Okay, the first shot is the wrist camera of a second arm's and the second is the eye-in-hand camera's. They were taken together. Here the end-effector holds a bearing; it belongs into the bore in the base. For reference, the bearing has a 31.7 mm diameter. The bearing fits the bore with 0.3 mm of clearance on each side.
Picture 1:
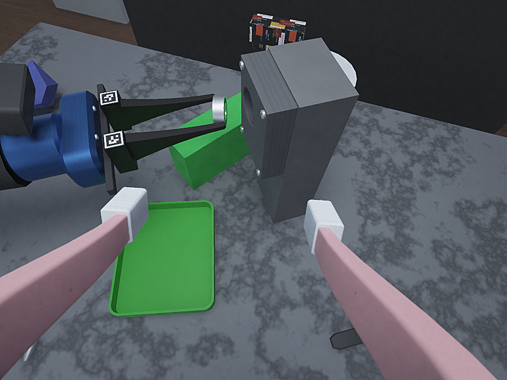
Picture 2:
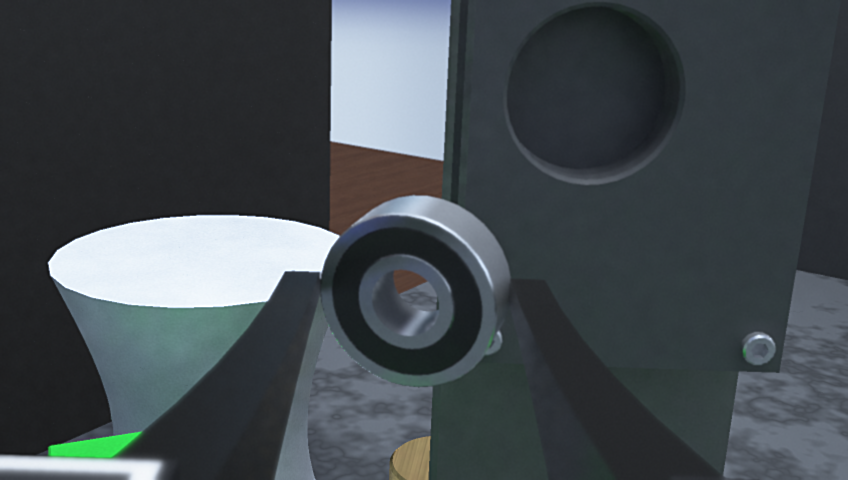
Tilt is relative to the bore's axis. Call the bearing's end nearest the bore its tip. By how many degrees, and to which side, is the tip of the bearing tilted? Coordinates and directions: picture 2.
19° to the right
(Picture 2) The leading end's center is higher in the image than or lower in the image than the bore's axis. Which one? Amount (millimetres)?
31.4 mm lower
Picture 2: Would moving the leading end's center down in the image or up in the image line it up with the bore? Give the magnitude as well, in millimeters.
31.4 mm up
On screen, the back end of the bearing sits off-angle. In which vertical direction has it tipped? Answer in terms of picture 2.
Down
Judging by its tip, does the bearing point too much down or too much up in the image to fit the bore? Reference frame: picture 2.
up
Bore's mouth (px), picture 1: (248, 106)
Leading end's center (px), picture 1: (225, 111)
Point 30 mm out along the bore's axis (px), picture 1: (214, 113)
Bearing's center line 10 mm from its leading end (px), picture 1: (215, 111)
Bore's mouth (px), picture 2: (594, 95)
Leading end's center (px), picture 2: (424, 280)
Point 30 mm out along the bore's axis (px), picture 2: (633, 120)
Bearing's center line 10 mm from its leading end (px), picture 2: (406, 301)
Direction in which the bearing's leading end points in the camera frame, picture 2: [0.32, -0.30, 0.90]
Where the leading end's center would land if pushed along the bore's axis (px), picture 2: (424, 256)
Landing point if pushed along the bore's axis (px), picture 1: (239, 108)
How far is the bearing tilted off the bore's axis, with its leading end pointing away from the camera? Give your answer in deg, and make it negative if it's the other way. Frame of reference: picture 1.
-15
